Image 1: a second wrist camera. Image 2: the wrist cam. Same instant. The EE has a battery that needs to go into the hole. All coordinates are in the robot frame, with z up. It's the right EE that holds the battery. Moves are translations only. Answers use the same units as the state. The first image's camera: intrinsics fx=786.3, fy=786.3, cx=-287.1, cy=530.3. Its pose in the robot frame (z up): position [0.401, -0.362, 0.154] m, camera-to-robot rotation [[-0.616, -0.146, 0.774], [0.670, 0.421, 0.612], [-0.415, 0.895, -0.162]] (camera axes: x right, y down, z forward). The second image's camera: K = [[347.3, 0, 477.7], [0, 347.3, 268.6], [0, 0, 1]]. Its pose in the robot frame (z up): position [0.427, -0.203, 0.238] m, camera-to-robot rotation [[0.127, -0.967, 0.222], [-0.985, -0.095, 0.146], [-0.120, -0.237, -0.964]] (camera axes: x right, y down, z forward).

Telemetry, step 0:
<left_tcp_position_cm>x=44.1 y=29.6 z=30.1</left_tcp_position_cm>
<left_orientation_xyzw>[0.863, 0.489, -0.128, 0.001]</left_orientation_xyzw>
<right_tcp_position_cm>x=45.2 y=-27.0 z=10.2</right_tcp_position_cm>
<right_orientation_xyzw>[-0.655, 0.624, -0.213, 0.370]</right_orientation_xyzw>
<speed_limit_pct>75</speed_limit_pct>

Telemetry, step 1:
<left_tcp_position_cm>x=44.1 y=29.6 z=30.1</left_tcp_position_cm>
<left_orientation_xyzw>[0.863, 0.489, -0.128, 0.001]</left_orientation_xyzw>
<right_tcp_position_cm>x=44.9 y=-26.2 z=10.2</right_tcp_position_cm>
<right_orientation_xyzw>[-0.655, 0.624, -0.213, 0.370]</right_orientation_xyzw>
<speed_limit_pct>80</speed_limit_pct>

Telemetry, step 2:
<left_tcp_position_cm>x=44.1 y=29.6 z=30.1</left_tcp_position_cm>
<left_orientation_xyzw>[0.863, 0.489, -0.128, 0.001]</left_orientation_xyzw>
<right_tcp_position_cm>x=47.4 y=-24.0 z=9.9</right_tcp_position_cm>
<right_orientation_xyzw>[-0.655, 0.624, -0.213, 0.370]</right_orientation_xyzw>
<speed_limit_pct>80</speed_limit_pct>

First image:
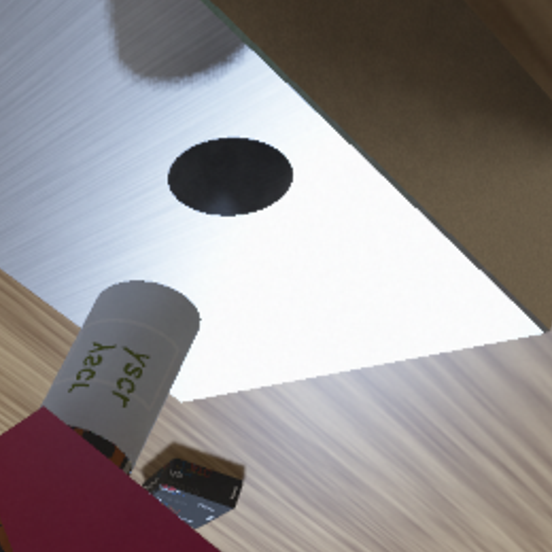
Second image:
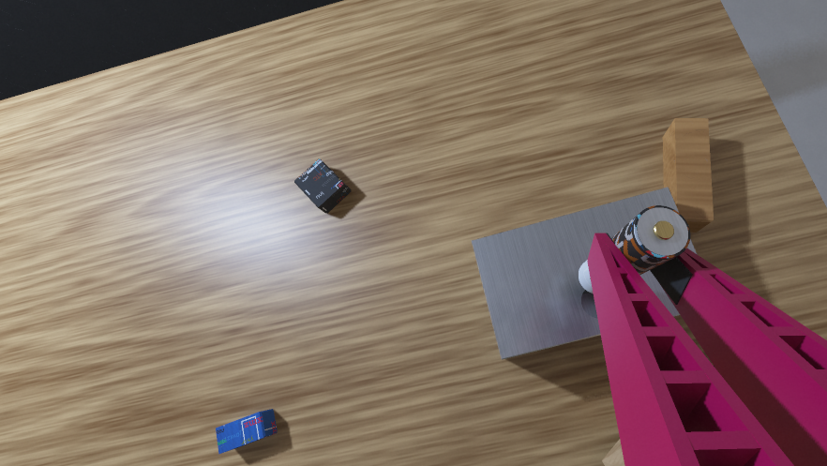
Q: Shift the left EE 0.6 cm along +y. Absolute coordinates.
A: x=44.1 y=30.2 z=30.1

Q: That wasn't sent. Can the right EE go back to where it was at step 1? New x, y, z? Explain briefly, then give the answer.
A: Now at x=47.4 y=-24.0 z=9.9
Move by x=-2.5 y=-2.2 z=0.3
x: 47.4 - 2.5 = 44.9
y: -24.0 - 2.2 = -26.2
z: 9.9 + 0.3 = 10.2
So: x=44.9 y=-26.2 z=10.2
